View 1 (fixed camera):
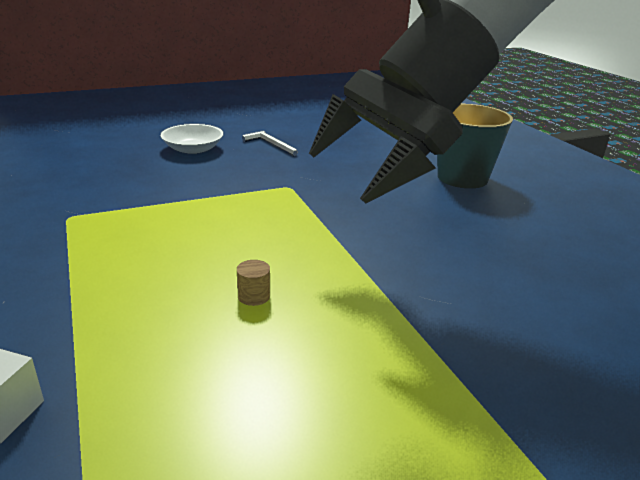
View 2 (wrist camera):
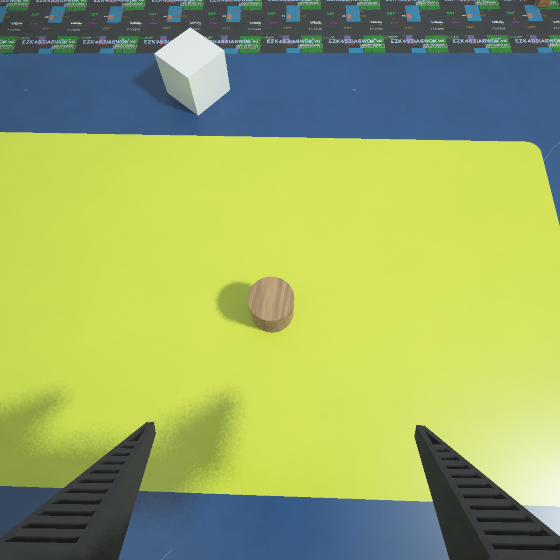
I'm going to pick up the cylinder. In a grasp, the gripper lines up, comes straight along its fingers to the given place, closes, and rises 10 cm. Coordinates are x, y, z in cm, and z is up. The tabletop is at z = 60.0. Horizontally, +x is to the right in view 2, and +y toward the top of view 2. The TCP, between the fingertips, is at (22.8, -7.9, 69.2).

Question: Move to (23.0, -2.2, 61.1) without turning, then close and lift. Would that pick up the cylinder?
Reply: No

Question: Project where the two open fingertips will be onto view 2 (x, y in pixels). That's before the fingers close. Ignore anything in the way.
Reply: (209, 328) and (364, 329)

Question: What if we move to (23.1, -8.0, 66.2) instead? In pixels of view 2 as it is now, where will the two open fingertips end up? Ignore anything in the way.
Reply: (182, 432) and (401, 434)

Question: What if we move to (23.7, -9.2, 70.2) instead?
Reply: (167, 469) and (456, 473)

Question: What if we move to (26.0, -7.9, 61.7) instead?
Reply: (257, 432) and (433, 434)

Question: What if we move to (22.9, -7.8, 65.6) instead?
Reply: (181, 428) and (393, 430)

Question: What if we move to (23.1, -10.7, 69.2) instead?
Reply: (152, 518) and (432, 522)
